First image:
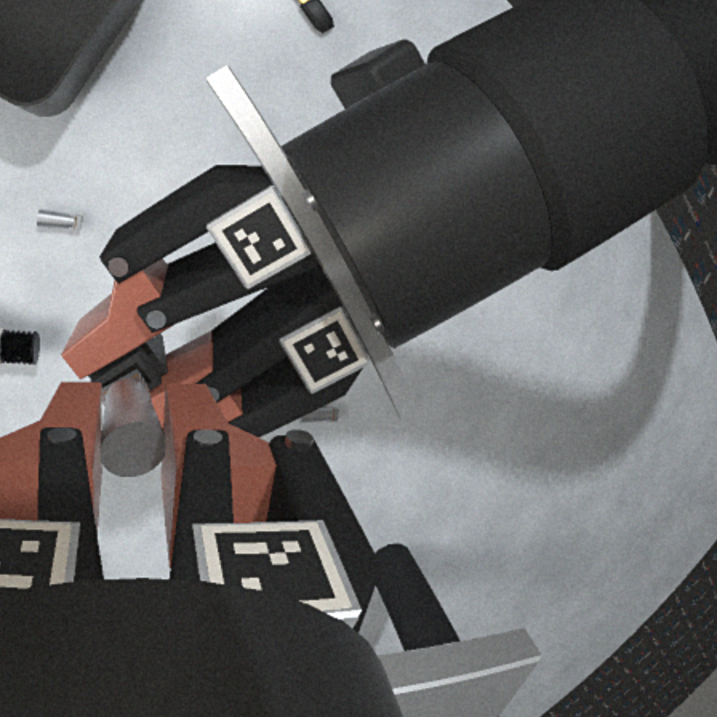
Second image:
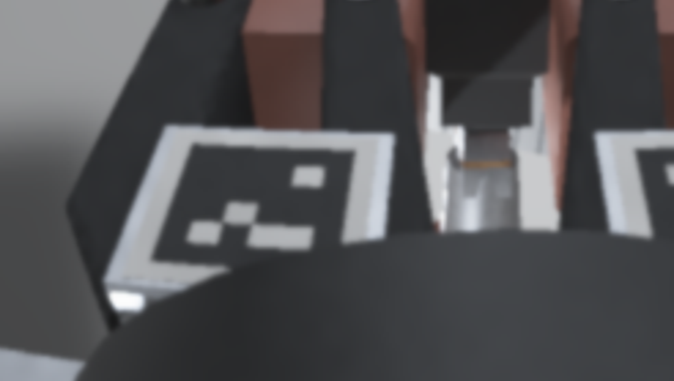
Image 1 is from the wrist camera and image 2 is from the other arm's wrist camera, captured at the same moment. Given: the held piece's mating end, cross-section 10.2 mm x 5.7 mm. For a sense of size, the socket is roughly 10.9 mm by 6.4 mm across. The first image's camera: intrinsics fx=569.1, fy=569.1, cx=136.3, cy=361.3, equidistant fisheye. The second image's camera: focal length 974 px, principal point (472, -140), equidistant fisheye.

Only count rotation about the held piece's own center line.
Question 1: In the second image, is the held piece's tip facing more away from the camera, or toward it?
toward
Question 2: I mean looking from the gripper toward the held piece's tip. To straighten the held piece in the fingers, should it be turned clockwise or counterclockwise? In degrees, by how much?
31.1° clockwise
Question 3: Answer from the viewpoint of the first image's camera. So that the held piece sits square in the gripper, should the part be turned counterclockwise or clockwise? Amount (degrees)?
31.1° clockwise
